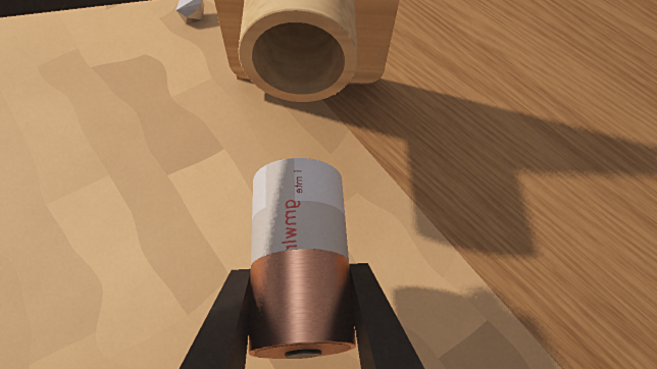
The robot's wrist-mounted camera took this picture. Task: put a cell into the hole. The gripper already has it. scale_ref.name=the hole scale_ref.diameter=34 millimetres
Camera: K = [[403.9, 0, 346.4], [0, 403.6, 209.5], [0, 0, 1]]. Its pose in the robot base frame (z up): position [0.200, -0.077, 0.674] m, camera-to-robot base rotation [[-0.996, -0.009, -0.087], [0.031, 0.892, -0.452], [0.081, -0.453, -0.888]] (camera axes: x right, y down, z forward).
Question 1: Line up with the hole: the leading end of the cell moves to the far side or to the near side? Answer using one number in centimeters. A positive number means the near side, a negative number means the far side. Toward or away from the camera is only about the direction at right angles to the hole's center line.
2.24

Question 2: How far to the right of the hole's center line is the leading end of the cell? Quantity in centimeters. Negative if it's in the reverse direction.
0.10

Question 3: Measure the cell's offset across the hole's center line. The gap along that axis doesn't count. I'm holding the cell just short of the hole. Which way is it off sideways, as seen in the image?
Right.

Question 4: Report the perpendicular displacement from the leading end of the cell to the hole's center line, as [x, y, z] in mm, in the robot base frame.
[0.0, 0.0, 22.4]

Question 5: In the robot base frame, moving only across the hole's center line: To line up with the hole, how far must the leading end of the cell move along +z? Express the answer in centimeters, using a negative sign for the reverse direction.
2.24

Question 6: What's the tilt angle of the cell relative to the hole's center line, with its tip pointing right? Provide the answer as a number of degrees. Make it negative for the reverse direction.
-3
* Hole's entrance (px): (298, 62)
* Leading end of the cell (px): (298, 181)
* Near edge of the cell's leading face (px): (299, 157)
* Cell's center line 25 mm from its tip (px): (300, 243)
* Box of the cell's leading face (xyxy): [253, 157, 341, 202]
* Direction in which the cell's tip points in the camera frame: [-0.08, -0.89, 0.44]

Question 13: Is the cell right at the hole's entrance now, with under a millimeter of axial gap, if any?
No
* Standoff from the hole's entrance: 3.81 cm
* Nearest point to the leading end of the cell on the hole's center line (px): (296, 146)
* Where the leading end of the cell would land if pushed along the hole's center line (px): (300, 103)
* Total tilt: 3°
